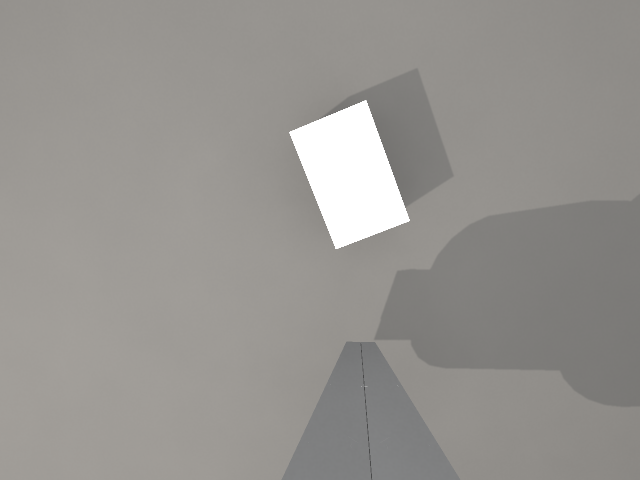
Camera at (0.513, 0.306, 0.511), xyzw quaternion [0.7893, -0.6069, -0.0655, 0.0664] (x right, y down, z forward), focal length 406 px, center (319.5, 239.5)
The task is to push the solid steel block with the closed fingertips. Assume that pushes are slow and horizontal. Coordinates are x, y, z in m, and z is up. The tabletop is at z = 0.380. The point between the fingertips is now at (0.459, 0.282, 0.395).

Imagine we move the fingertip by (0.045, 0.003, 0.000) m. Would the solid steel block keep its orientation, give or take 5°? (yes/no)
no
